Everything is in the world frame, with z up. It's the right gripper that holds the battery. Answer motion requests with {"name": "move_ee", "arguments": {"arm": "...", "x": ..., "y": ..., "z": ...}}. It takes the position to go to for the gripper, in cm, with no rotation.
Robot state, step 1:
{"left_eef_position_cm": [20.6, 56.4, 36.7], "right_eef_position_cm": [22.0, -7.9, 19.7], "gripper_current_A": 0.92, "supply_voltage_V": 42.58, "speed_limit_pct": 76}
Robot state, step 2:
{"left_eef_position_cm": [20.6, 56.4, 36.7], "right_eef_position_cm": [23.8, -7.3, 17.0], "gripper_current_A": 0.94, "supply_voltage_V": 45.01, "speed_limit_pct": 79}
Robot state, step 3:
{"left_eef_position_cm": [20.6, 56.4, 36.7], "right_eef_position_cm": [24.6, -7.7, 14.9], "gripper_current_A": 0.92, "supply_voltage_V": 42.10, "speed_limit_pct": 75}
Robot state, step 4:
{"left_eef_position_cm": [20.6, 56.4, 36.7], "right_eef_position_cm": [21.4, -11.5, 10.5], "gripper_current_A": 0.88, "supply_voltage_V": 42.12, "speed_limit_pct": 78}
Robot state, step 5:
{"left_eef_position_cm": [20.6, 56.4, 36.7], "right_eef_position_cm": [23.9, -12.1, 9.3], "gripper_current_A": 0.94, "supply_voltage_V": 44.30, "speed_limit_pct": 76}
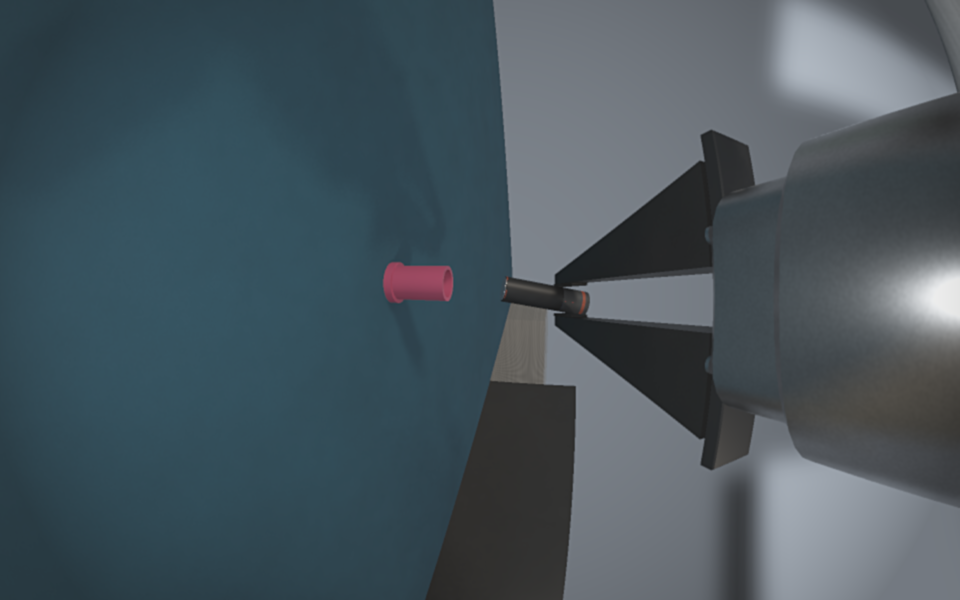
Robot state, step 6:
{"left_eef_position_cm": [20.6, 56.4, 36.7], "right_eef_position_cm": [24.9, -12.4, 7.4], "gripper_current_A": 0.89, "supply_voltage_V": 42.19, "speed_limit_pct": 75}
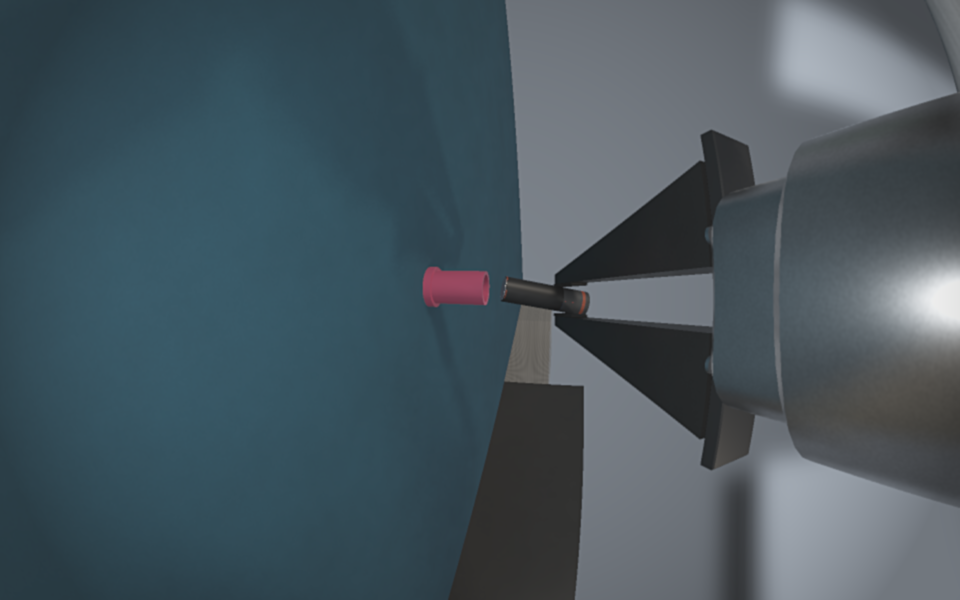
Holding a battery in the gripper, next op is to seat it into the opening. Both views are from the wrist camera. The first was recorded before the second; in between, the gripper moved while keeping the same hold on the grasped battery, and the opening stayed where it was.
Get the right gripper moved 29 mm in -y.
{"name": "move_ee", "arguments": {"arm": "right", "x": 24.9, "y": -15.3, "z": 7.4}}
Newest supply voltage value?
42.19 V
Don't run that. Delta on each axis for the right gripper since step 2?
[1.1, -5.1, -9.6]
